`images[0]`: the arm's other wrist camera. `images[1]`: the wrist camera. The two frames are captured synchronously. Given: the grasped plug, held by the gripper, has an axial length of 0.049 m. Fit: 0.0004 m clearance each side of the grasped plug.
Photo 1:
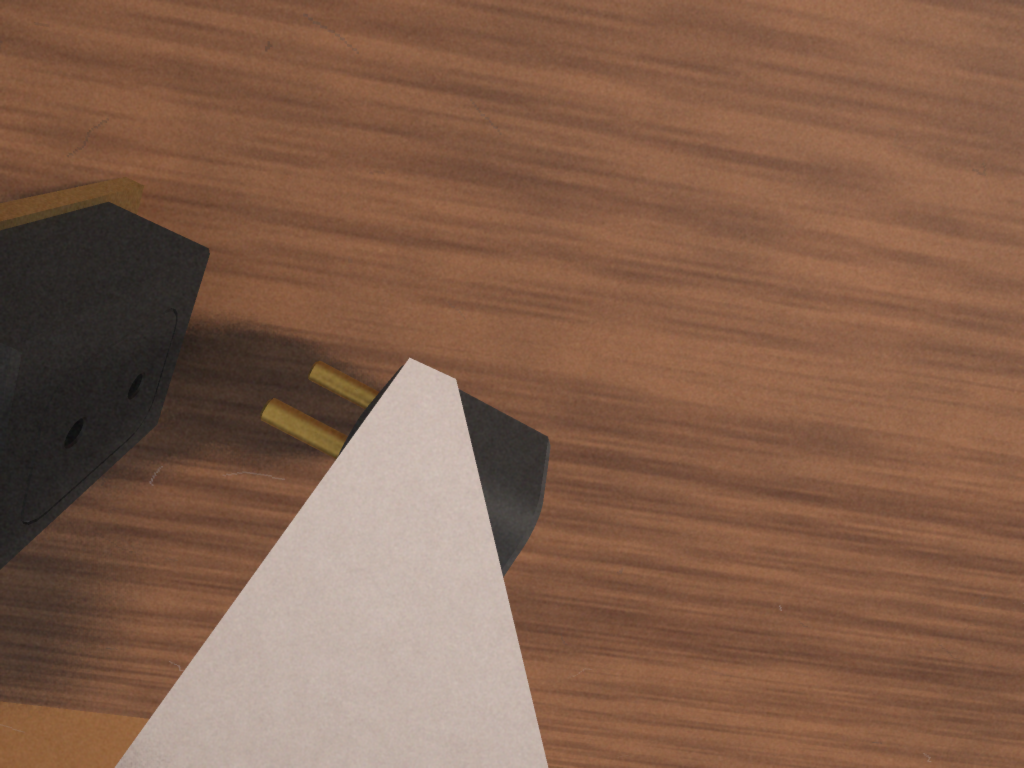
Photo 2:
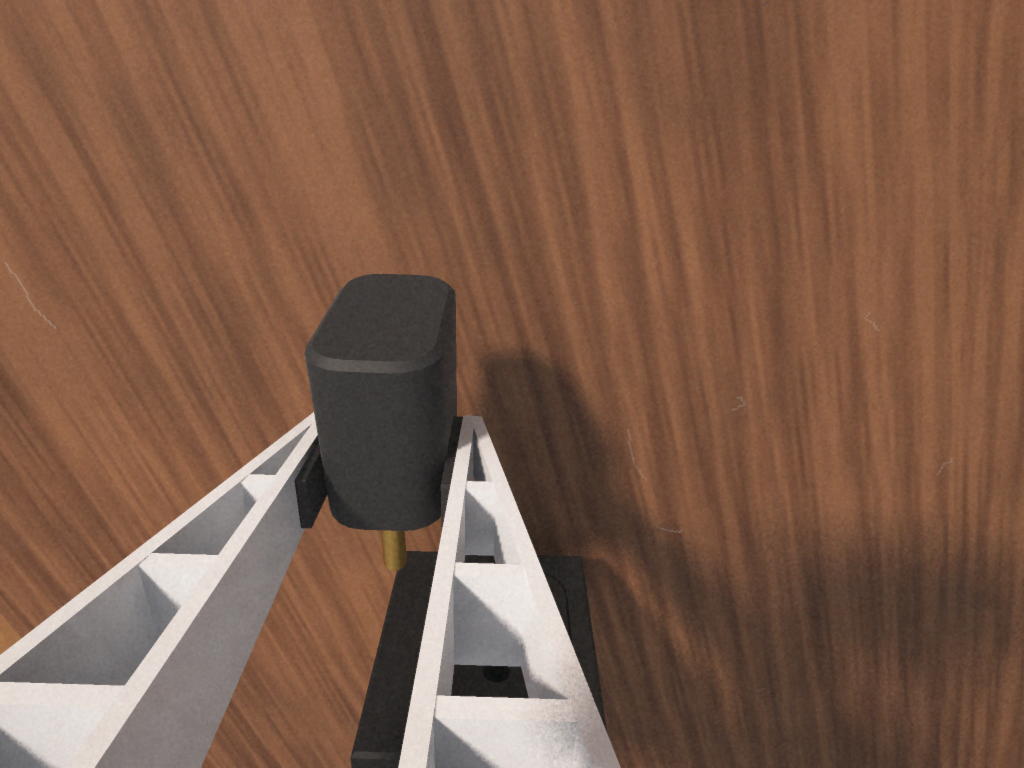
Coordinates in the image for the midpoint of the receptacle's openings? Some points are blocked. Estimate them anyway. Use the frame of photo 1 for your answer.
(108,407)
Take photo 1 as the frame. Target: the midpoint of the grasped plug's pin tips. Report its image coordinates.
(290,387)
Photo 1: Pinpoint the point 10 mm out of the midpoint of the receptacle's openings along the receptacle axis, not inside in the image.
(161,429)
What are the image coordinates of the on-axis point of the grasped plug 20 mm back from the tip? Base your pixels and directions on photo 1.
(388,437)
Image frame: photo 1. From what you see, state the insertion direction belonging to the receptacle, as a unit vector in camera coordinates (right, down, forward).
[-0.89, -0.42, -0.18]
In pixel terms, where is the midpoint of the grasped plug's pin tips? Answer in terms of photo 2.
(403,527)
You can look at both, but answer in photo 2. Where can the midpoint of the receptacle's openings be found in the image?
(497,634)
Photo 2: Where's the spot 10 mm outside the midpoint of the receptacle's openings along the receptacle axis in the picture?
(498,600)
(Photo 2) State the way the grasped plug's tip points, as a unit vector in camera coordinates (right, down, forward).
[-0.03, 0.85, 0.53]
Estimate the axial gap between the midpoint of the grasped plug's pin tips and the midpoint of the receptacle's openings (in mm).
29.1
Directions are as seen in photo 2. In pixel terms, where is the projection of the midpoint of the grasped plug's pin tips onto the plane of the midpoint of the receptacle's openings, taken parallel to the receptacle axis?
(408,631)
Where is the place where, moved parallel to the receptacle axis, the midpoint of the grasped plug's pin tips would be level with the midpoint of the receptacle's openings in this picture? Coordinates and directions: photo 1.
(132,317)
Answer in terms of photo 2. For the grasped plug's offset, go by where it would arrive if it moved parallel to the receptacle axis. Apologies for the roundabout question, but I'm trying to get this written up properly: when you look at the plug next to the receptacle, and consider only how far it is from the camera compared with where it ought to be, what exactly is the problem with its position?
It's too far from the camera
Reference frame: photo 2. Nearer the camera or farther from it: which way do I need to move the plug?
Nearer the camera.
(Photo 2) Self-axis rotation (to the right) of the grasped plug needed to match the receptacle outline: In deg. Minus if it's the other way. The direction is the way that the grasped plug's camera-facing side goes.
0
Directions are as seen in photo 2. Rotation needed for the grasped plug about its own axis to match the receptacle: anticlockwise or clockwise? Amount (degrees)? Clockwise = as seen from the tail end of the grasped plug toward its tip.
0°
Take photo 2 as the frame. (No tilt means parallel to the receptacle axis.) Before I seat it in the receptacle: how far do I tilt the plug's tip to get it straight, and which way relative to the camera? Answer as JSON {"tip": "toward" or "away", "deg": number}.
{"tip": "toward", "deg": 7}
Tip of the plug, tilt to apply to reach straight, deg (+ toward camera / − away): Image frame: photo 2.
7°
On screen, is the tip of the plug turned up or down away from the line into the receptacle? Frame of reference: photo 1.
up
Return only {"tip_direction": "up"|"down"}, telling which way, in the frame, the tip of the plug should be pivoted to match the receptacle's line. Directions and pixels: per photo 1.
{"tip_direction": "down"}
